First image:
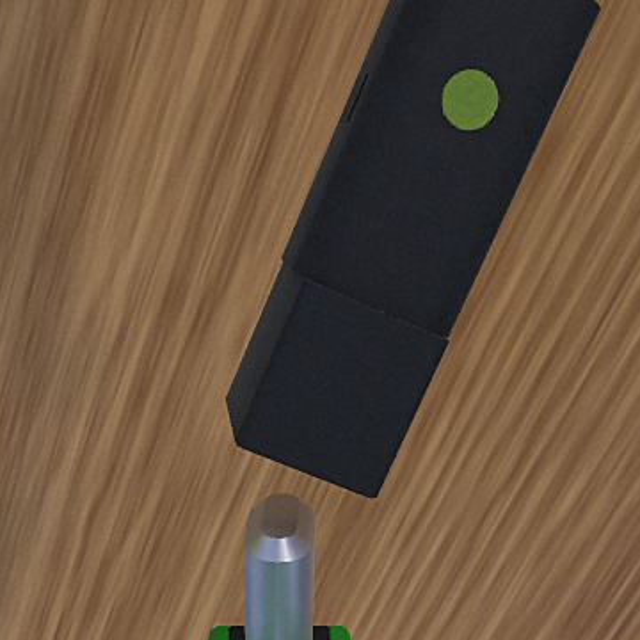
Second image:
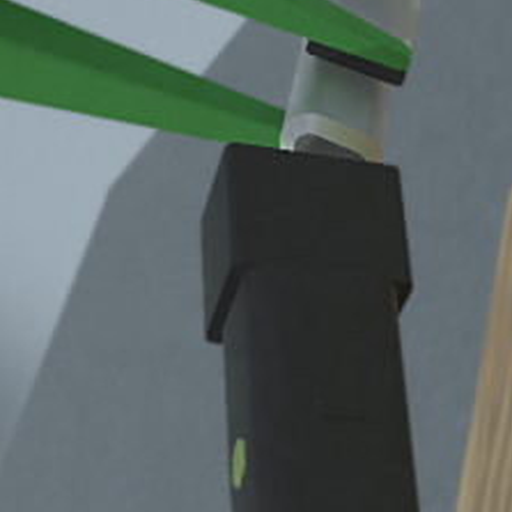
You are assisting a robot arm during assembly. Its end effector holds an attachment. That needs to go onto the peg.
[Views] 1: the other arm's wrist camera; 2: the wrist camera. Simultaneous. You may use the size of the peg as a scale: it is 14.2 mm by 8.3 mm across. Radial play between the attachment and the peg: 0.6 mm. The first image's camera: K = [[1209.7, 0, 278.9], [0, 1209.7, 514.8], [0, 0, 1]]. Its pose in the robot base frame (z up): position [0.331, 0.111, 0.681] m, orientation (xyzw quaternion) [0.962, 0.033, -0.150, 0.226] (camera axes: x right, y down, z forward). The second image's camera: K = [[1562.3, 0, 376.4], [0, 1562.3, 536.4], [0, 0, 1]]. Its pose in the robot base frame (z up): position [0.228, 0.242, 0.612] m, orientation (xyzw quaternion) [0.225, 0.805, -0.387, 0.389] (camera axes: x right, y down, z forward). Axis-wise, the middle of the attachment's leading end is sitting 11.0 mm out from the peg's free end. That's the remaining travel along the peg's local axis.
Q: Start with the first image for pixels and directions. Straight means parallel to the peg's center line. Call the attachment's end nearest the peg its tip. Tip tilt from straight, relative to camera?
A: 16.7° toward the camera.
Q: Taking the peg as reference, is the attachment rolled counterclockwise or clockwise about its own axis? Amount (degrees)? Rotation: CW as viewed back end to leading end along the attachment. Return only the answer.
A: Counterclockwise, 6.4°
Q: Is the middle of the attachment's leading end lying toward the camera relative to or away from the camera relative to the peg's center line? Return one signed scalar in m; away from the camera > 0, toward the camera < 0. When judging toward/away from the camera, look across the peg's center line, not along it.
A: -0.0030
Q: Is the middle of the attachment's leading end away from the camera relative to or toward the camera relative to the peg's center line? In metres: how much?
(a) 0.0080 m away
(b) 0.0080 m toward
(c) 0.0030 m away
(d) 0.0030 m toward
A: d
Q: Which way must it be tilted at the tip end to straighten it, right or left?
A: right
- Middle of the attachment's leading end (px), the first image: (295, 447)
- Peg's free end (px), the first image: (280, 515)
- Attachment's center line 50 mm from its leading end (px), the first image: (488, 10)
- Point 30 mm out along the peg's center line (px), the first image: (281, 278)
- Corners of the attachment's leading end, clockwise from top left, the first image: (223, 398), (347, 447), (377, 502), (234, 446)
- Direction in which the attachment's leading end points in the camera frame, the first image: [-0.39, 0.88, 0.25]
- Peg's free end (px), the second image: (330, 157)
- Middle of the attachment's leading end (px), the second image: (298, 195)
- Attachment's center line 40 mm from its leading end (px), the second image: (320, 467)
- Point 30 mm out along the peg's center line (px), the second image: (314, 255)
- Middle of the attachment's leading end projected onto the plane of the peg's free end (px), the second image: (305, 162)
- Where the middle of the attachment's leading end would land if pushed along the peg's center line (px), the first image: (294, 528)
